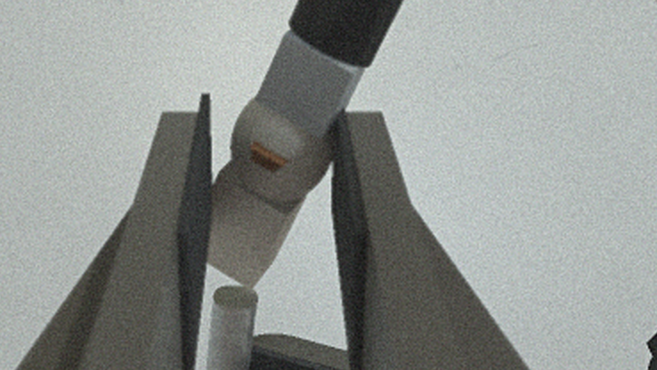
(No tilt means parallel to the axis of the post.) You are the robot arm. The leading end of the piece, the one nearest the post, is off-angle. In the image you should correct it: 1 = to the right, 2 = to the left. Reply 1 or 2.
1

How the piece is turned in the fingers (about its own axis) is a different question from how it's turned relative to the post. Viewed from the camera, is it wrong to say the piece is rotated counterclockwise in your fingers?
Yes

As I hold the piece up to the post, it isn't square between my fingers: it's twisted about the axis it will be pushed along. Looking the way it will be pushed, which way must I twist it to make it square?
Counterclockwise

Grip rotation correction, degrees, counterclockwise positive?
+24.6°

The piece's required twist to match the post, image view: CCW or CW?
CCW

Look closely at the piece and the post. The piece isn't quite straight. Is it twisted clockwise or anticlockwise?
clockwise

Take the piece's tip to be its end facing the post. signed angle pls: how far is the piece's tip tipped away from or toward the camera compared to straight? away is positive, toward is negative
-2.2°

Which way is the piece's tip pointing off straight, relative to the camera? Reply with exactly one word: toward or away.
toward

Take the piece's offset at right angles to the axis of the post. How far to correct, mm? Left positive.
-1.3 mm
